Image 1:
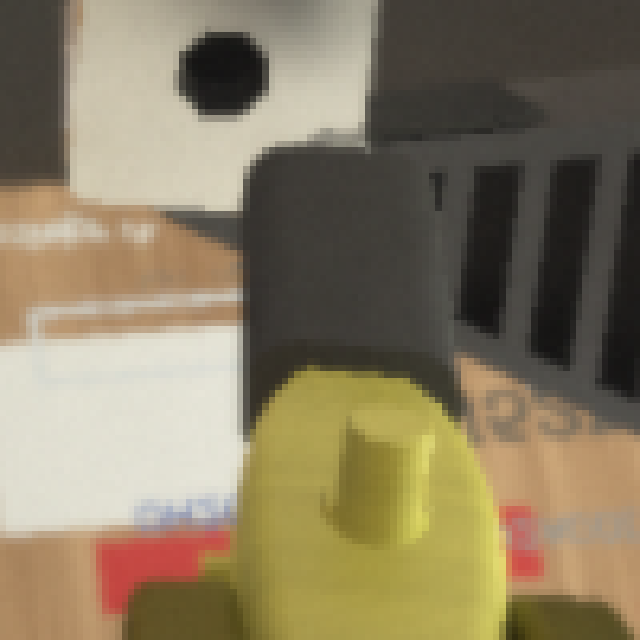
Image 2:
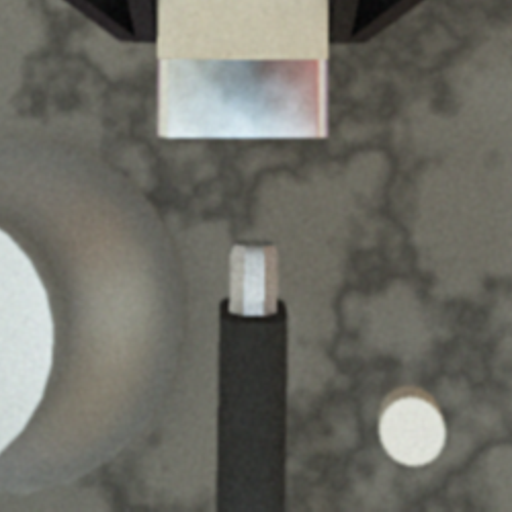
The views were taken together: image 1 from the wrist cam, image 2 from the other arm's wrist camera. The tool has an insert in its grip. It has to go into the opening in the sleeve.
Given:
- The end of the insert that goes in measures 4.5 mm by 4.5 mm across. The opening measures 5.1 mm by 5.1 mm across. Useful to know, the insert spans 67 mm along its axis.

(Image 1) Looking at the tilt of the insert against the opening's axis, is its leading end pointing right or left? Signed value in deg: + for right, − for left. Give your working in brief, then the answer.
Leading end at [333, 164]
50 mm back along its center line: [362, 579]
If it were straight, that would be at [430, 597]
The difference has a component of 64.0 px left
At about 24.77 px/mm, that's 64.0 / 24.77 = 2.6 mm
Its rear end leans asin(2.6 / 50) = 3° that way, so its leading end points right
Final answer: 3
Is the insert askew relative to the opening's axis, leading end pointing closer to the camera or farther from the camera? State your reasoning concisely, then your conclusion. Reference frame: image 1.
If it were straight, the insert would be seen about 21° from end-on
It's seen about 20° from end-on
Its rear end leans 21 - 20 = 1° closer to the camera, so its leading end points farther from the camera
Final answer: Farther
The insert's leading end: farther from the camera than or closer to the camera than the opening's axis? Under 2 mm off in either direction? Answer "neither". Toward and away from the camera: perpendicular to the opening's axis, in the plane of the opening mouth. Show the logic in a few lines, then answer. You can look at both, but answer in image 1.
Image 1: leading end at [333, 164], opening at [223, 75]
Image 2: leading end at [254, 243], opening at [242, 134]
Let g be the gap along the axis, d the offset away from image 1's camera, and s the offset to the right in image 1
s ≈ 5.0 mm
In image 1 it looks 5.7 mm out along the axis: 0.33 g + 0.94 d - 0.04 s = 5.7
In image 2 it looks 10.4 mm out along the axis: 1.0 g + 0.01 d + 0.03 s = 10.4
Solving: g = 10.2 mm, d = 2.7 mm
Final answer: Farther
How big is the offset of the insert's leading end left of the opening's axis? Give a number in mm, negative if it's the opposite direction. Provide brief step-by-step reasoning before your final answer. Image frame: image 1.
Leading end at [333, 164], opening at [223, 75]
Gap along the axis ≈ 10.2 mm
Pushed straight in, it lands at [319, 100]
Its miss has a component of 90.0 px right
Scale that way ≈ 17.87 px/mm
Offset = 90.0 / 17.87 = 5.0 mm
Final answer: -5.0
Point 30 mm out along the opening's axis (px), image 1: [254, 278]
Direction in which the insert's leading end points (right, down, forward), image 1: [0.07, -0.39, 0.92]
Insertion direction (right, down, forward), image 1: [0.01, -0.41, 0.91]
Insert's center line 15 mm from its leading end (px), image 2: [251, 400]
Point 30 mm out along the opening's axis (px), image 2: [241, 435]
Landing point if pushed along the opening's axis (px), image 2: [254, 136]
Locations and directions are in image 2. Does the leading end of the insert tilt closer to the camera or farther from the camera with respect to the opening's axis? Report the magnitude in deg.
3 degrees closer
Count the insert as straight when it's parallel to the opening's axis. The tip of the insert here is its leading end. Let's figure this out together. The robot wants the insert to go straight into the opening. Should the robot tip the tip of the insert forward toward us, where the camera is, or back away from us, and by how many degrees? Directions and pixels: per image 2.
Back away from us, 3 degrees.
